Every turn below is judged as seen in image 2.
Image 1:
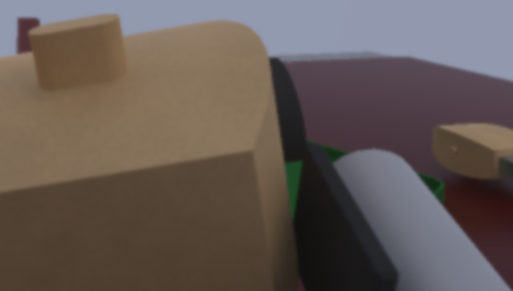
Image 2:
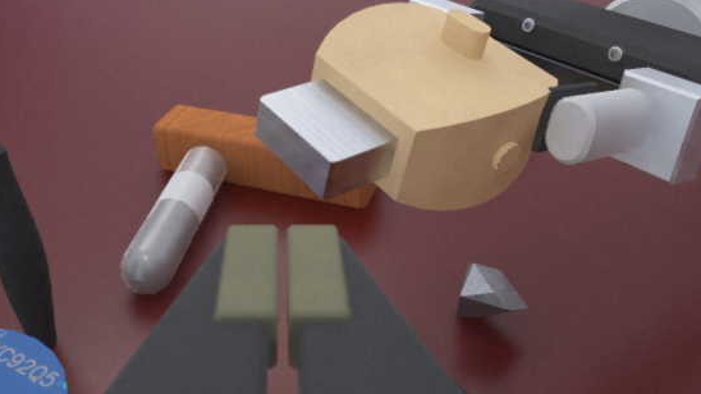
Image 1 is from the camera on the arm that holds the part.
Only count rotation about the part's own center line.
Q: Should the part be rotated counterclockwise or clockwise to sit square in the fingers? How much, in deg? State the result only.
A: 11.8° counterclockwise
